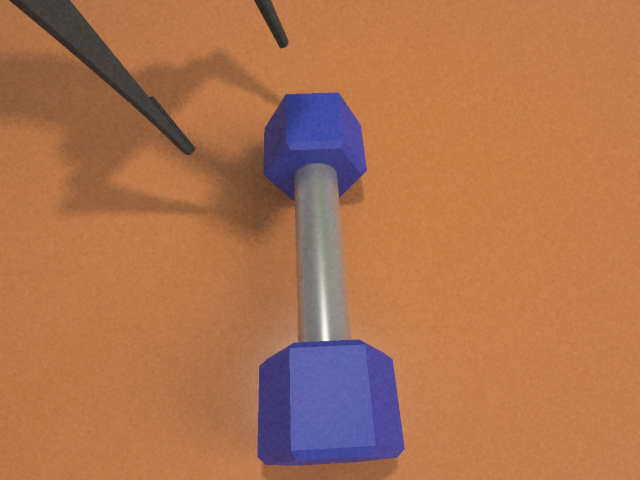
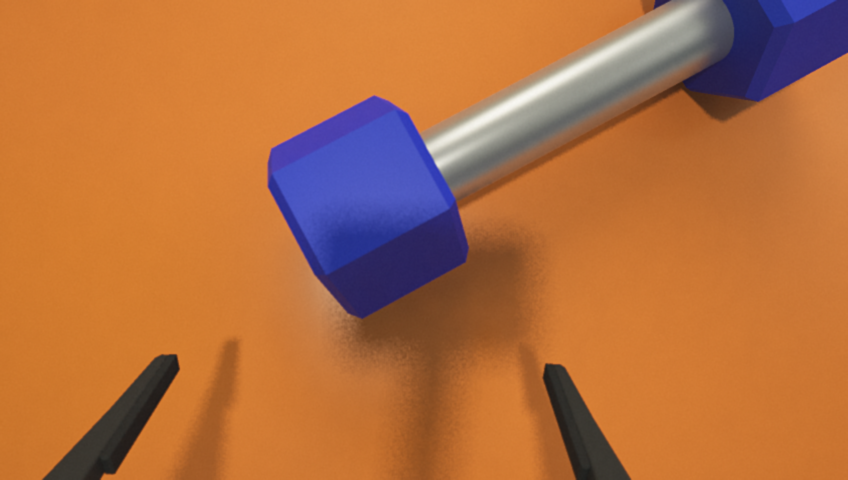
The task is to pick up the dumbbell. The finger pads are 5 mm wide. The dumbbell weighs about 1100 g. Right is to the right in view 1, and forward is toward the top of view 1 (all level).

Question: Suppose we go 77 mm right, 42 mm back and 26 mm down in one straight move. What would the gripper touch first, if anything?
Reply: The dumbbell
